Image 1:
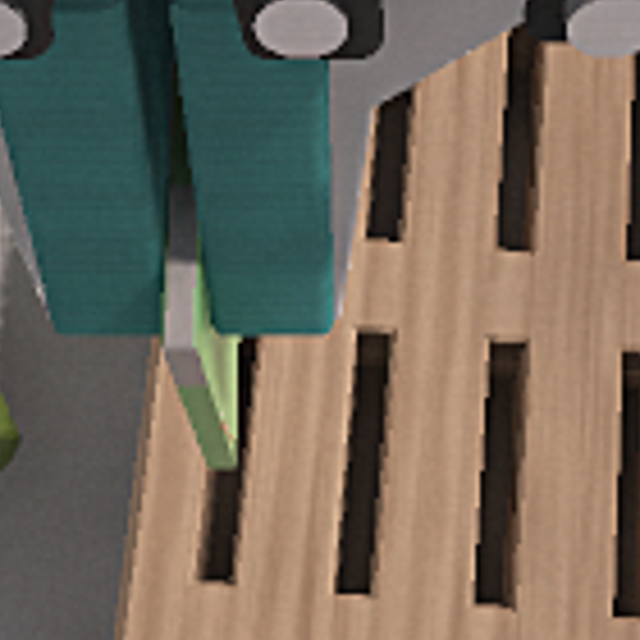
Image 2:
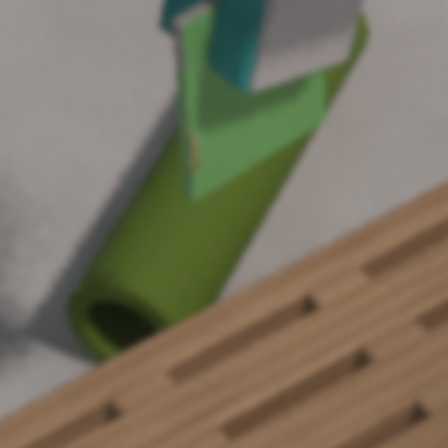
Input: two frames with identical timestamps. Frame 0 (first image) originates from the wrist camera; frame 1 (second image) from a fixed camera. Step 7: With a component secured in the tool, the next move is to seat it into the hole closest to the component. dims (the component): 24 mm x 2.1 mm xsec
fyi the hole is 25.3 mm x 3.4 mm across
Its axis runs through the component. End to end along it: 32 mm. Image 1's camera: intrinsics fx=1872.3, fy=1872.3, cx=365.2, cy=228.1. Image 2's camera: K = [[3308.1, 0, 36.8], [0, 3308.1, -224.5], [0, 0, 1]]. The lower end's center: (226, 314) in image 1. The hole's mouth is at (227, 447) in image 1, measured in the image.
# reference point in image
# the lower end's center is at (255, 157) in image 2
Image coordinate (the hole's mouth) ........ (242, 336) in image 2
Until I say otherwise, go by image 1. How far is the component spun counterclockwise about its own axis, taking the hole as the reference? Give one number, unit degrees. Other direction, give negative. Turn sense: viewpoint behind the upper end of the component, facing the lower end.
5

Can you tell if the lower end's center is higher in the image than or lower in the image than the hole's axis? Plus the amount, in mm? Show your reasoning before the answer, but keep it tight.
Lower end at (226, 314), hole at (227, 447)
Gap along the axis ≈ 36.3 mm
Pushed straight in, it lands at (252, 430)
Its miss has a component of 16.8 px up in the image
Scale that way ≈ 10.34 px/mm
Offset = 16.8 / 10.34 = 1.6 mm
=> Higher, 1.6 mm

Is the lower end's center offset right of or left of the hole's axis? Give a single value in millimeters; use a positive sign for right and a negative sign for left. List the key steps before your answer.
Lower end at (226, 314), hole at (227, 447)
Gap along the axis ≈ 36.3 mm
Pushed straight in, it lands at (252, 430)
Its miss has a component of 25.4 px right
Scale that way ≈ 10.58 px/mm
Offset = 25.4 / 10.58 = 2.4 mm
=> 2.4

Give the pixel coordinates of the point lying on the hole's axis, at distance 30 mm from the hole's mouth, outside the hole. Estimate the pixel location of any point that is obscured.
(200, 357)

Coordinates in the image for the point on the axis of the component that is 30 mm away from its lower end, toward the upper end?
(188, 169)

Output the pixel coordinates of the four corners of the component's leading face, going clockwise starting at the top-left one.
(216, 168), (243, 168), (236, 468), (207, 468)

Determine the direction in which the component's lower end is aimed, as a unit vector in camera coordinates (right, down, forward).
[0.01, 0.34, 0.94]

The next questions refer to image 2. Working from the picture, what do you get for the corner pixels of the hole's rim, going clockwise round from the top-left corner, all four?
(163, 368), (305, 291), (319, 305), (177, 382)

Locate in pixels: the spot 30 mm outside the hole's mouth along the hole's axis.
(236, 187)

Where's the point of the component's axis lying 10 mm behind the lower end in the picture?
(253, 104)

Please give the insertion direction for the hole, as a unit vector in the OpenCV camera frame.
[0.06, 0.80, 0.60]

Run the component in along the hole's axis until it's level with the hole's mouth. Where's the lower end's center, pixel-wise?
(261, 340)

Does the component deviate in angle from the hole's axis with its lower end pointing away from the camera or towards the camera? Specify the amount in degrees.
0°
